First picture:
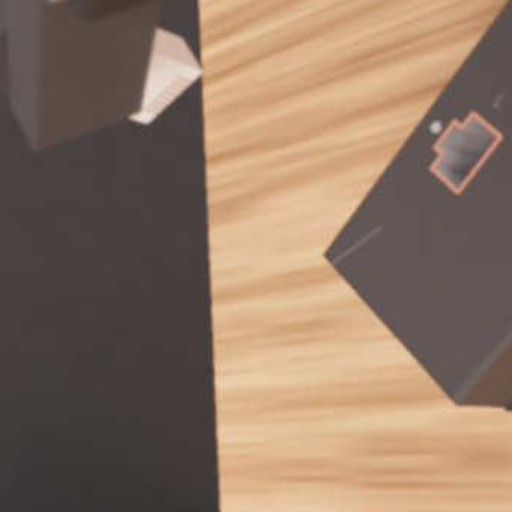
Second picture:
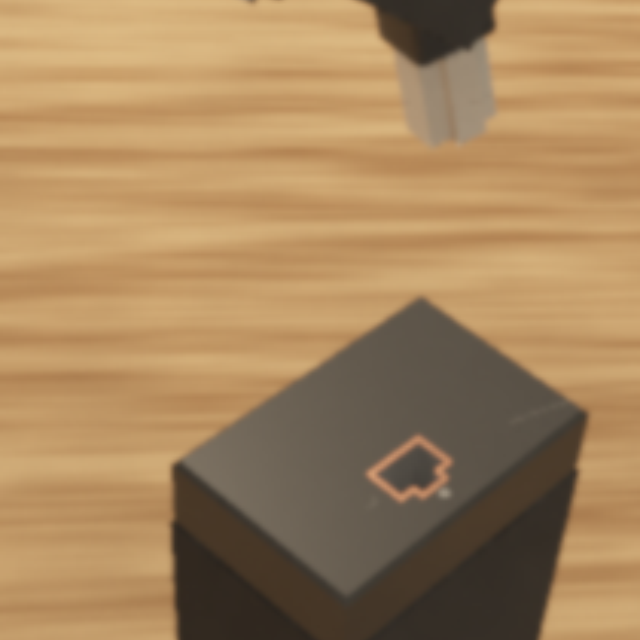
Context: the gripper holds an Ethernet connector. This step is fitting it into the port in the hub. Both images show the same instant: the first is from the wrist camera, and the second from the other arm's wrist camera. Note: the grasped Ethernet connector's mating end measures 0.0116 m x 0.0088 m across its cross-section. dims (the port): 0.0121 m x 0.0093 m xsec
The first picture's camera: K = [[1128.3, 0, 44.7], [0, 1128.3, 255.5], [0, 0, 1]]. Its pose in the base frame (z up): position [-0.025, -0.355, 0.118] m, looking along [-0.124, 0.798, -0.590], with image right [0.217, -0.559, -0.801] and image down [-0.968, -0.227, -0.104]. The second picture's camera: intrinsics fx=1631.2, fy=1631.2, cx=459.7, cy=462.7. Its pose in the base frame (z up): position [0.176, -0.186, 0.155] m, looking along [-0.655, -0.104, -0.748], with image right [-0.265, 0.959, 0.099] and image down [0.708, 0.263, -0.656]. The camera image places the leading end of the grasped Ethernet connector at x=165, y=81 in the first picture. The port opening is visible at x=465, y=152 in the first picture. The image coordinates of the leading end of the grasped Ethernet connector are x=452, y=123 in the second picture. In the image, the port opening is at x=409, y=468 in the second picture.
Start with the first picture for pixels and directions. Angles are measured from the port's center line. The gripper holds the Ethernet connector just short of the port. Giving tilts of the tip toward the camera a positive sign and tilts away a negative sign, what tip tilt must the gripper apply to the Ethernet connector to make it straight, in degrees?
+13°
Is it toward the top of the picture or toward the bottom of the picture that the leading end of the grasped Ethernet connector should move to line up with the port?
up
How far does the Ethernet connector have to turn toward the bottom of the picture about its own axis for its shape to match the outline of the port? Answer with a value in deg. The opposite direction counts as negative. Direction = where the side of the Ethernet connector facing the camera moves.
-13
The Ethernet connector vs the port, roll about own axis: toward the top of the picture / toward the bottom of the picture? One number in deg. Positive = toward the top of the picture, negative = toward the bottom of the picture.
-13
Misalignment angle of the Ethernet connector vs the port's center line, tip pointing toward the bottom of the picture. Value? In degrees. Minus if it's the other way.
3
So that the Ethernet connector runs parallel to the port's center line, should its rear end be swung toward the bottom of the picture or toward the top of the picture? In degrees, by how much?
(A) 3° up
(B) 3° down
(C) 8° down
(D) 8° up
B
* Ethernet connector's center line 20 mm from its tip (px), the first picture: x=81, y=51
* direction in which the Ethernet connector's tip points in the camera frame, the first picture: [0.65, 0.09, 0.76]
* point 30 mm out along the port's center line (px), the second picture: x=423, y=351
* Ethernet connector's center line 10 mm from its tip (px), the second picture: x=442, y=65
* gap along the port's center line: 0.0762 m
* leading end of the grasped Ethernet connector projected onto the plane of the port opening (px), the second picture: x=412, y=462
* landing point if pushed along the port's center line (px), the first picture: x=463, y=160
